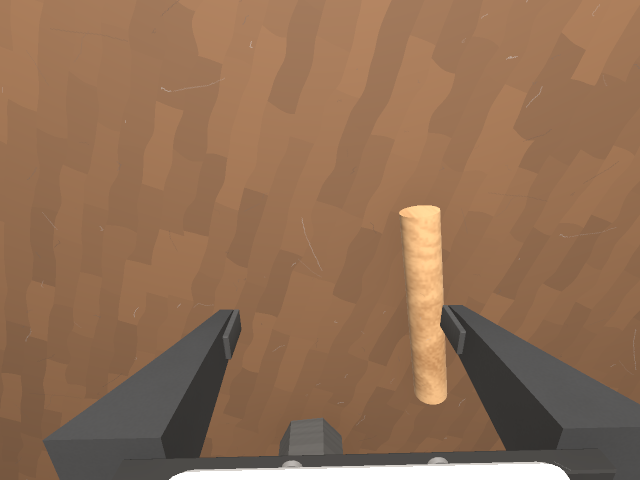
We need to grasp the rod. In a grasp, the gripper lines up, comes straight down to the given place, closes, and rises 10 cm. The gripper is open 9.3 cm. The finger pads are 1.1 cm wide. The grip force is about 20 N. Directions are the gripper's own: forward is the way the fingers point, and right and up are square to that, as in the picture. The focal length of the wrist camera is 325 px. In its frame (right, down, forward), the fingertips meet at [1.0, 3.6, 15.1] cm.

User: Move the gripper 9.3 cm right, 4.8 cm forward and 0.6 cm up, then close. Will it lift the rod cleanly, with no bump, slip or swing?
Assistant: No
